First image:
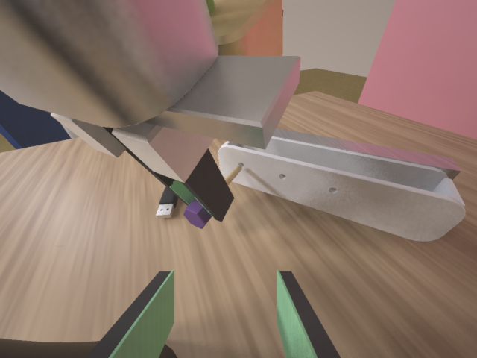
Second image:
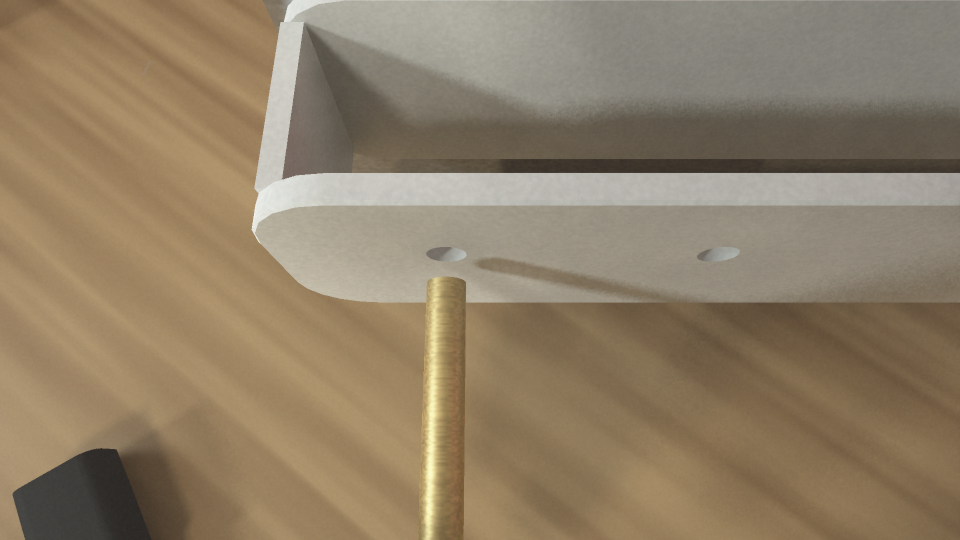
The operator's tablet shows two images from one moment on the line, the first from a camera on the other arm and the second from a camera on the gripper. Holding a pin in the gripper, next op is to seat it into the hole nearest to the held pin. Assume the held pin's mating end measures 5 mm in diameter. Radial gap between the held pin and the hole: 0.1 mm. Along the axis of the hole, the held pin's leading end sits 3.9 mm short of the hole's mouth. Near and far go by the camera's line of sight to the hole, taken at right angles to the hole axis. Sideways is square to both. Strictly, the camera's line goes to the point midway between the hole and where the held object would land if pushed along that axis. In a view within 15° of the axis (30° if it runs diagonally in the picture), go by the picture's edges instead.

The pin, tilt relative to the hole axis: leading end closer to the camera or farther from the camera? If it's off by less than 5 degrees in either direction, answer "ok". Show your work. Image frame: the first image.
If it were straight, the pin would be seen about 46° from end-on
It's seen about 46° from end-on
Its back end leans 46 - 46 = 0°
So: ok
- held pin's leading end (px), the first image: (239, 167)
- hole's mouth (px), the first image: (241, 165)
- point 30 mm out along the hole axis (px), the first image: (222, 187)
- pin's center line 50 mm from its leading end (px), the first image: (201, 209)
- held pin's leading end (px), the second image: (446, 283)
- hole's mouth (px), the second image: (446, 254)
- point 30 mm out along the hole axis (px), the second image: (440, 505)
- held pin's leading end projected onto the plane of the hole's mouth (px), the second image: (447, 254)
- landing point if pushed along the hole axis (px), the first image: (241, 165)

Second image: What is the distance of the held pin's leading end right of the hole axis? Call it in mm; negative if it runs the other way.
0.1

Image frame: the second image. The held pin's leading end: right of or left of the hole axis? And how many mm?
right, 0.1 mm

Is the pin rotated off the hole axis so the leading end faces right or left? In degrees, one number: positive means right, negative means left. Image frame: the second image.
0
